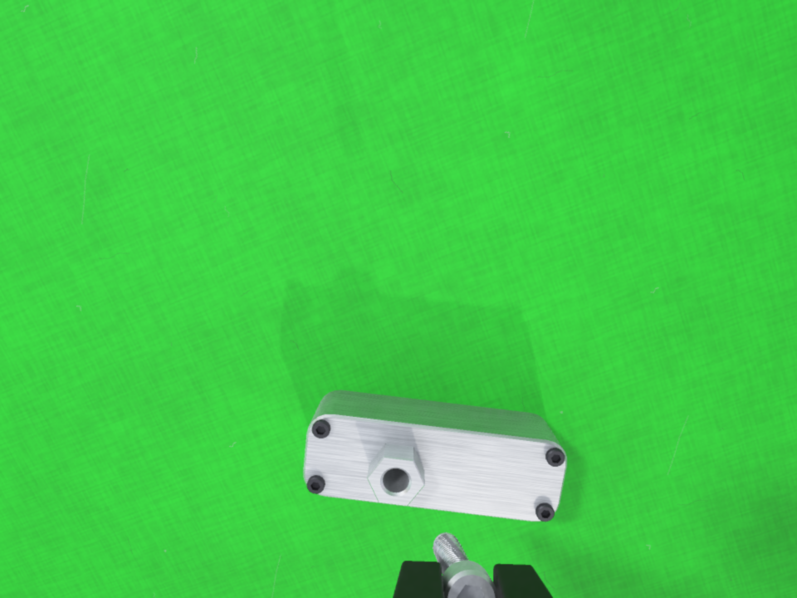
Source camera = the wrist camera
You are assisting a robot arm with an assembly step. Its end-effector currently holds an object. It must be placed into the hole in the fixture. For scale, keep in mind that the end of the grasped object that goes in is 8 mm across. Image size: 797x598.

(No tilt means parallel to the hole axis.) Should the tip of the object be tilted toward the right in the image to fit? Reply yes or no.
yes
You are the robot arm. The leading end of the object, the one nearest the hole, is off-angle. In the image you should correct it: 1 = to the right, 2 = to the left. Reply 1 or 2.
1
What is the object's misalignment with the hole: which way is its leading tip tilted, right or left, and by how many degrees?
Left, 6 degrees
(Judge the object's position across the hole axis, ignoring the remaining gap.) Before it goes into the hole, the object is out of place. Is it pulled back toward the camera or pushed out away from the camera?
Pushed out
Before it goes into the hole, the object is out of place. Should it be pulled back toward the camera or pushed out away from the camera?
Pulled back
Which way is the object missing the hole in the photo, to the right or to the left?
It's missing it to the right.
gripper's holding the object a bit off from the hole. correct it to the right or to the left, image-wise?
to the left
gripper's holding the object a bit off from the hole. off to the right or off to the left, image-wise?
to the right
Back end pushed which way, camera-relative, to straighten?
Away from the camera.
